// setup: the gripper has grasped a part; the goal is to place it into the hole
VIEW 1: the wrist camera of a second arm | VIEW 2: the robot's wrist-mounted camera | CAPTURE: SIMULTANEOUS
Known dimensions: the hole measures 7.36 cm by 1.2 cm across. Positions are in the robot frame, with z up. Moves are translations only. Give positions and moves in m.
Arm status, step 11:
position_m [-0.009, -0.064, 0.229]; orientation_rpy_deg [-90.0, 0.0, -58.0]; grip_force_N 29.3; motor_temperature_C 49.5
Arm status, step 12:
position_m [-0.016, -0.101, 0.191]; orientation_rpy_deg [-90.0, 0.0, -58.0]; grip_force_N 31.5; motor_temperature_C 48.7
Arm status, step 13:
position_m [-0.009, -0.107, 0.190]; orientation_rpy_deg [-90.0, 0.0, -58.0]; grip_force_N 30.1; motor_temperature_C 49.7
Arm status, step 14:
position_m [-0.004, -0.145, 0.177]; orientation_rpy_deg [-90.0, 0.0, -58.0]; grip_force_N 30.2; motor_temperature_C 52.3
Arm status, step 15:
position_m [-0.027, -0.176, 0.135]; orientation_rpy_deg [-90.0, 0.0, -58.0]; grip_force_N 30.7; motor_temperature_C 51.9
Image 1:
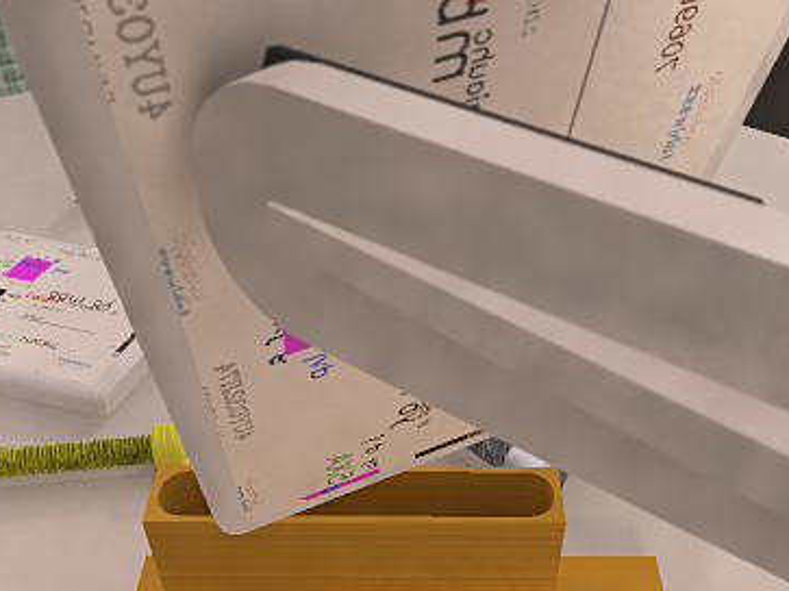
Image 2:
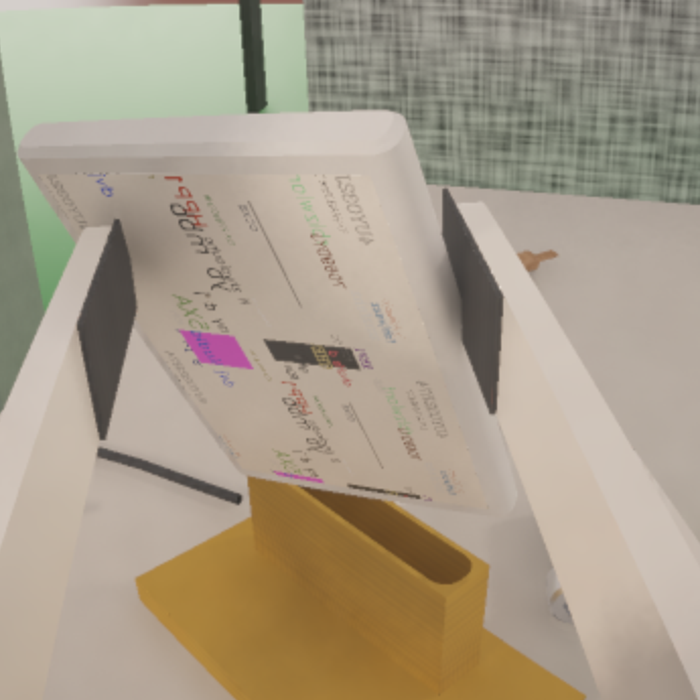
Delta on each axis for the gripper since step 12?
[-0.011, -0.075, -0.056]
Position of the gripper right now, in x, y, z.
[-0.027, -0.176, 0.135]
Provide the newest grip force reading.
30.7 N
